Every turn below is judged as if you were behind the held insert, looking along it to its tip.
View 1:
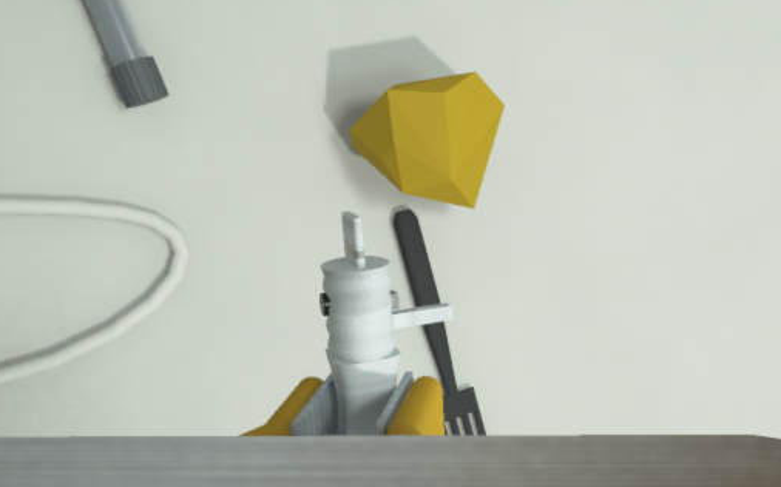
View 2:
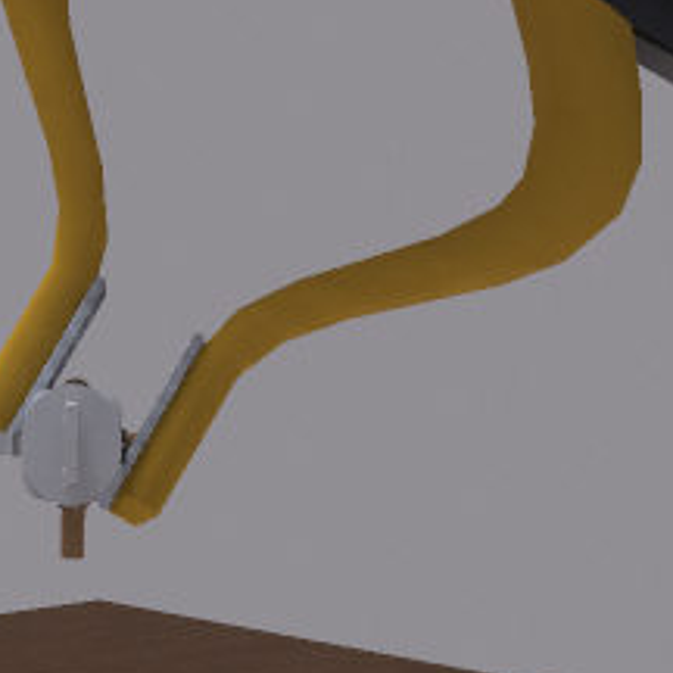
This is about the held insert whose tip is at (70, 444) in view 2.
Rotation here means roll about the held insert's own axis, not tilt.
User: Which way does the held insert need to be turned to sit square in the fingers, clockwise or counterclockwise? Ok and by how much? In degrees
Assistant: 28.3° counterclockwise
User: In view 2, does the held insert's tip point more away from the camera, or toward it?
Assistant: toward
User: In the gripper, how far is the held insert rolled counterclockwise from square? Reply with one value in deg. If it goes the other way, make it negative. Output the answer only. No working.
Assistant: -28.3
